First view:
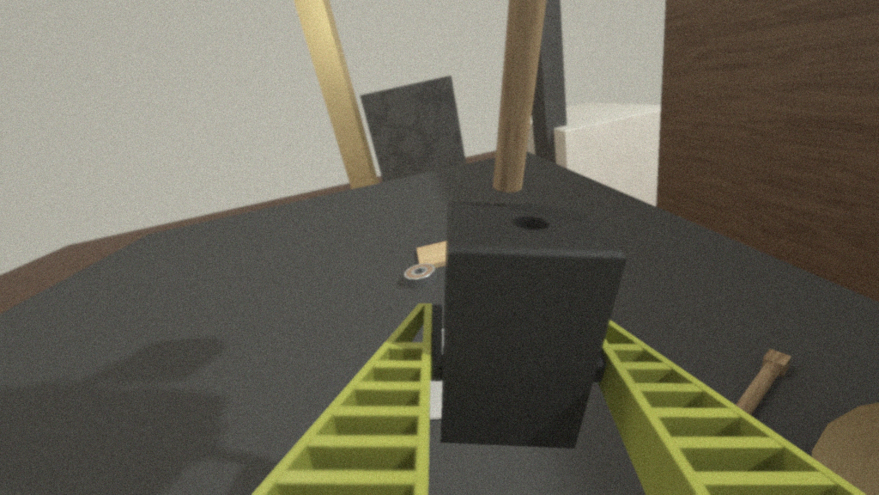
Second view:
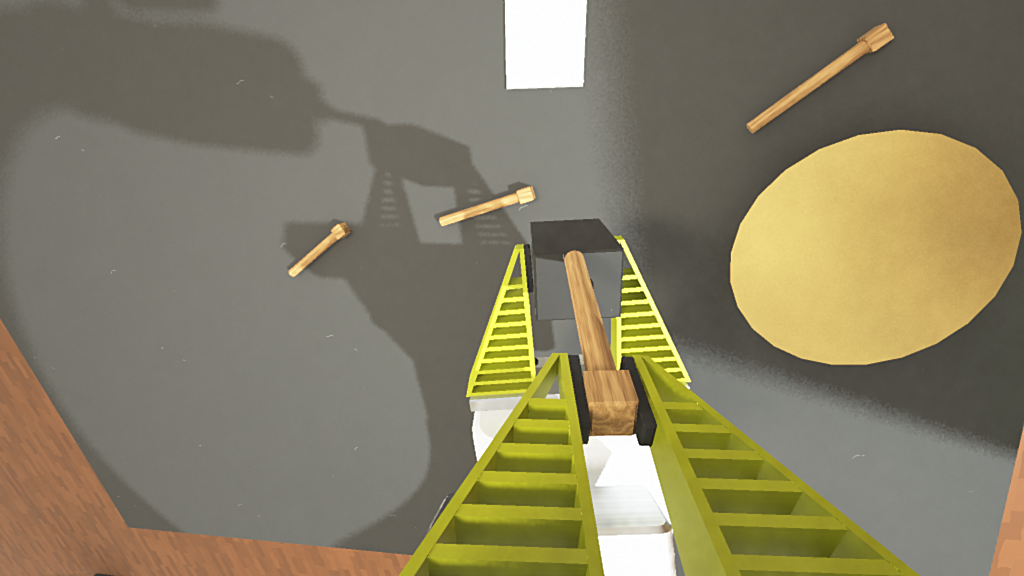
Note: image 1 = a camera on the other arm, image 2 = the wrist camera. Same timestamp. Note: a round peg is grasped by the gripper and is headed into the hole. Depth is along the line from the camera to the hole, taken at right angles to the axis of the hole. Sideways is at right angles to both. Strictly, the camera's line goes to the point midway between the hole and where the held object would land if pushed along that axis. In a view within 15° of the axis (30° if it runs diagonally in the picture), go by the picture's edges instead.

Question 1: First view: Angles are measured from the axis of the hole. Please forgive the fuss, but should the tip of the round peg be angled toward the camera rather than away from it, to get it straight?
Yes

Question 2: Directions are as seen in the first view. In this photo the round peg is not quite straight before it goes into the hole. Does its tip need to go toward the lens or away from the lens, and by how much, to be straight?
Toward the lens, 8°

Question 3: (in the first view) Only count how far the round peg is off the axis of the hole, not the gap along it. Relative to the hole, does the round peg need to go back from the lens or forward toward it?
Forward toward the lens, 9.2 mm.

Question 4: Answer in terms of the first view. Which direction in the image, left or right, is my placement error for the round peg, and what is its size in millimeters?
Left, 5.0 mm
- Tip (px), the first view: (507, 186)
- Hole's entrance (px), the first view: (530, 222)
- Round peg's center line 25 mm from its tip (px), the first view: (522, 41)
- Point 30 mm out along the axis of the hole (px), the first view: (557, 25)
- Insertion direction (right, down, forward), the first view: [-0.02, 0.90, 0.43]
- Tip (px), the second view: (574, 259)
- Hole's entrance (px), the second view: (582, 286)
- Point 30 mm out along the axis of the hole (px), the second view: (600, 331)
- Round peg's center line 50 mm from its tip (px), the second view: (601, 373)
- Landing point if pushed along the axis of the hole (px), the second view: (572, 255)
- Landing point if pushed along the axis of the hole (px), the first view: (505, 204)

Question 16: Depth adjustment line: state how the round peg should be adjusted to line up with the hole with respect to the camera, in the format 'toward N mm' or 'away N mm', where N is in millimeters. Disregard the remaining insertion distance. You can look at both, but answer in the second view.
away 10.4 mm
